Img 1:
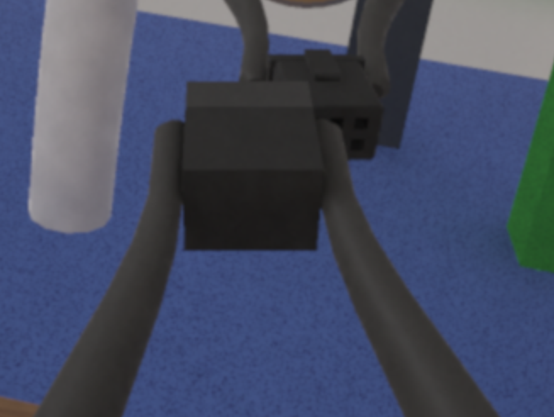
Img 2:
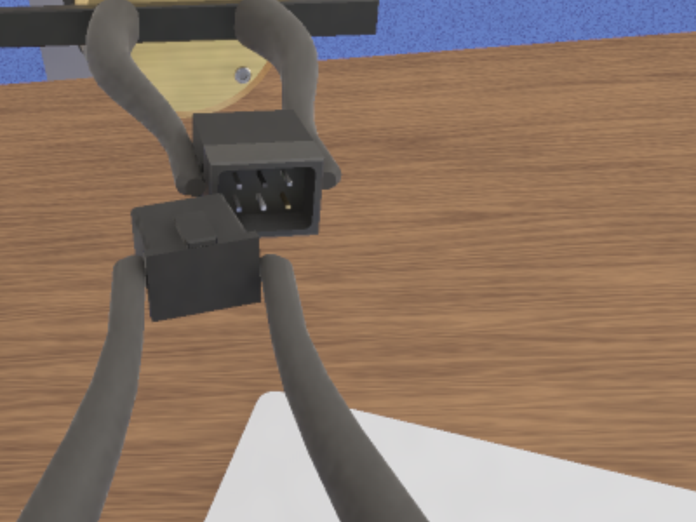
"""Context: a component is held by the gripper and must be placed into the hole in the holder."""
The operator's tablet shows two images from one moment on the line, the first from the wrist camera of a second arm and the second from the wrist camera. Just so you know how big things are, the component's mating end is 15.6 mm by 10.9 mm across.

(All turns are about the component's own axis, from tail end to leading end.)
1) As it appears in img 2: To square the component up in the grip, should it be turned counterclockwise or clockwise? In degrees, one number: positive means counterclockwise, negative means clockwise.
-4
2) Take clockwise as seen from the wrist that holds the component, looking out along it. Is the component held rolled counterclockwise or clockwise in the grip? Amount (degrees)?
4 degrees counterclockwise
